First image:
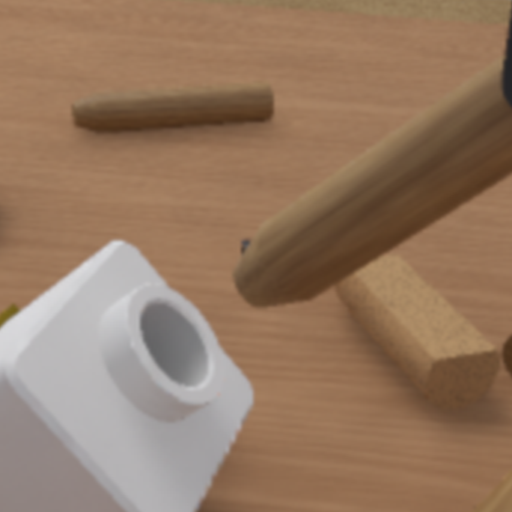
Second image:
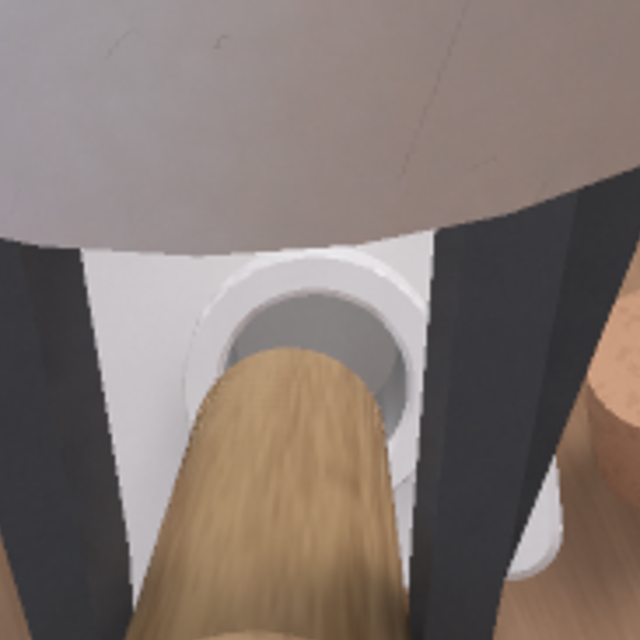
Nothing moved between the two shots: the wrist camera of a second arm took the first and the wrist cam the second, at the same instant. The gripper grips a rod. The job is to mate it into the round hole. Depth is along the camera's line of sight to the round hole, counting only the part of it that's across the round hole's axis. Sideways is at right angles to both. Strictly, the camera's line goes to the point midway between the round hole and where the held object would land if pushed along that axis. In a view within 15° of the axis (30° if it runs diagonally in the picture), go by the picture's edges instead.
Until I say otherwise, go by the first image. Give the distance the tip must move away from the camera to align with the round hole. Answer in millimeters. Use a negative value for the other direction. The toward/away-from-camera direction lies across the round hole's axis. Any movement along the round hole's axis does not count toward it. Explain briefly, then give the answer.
Tip at (249, 286), round hole at (177, 343)
Gap along the axis ≈ 29.8 mm
Pushed straight in, it lands at (168, 340)
Its miss has a component of 6.0 px toward the camera
Scale that way ≈ 2.12 px/mm
Offset = 6.0 / 2.12 = 2.8 mm
Final answer: 2.8
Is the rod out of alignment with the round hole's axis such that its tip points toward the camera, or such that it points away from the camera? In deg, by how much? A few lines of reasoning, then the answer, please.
If it were straight, the rod would be seen about 60° from end-on
It's seen about 60° from end-on
Its rear end leans 60 - 60 = 0°
Final answer: 0°
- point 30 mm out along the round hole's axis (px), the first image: (259, 289)
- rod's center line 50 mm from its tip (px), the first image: (409, 180)
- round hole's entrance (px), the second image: (315, 388)
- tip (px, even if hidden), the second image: (291, 419)
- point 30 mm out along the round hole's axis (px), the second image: (313, 437)
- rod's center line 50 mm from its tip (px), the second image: (281, 529)
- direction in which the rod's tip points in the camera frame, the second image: [0.02, -0.30, 0.95]
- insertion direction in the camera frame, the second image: [0.02, -0.30, 0.95]
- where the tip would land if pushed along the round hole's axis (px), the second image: (295, 372)
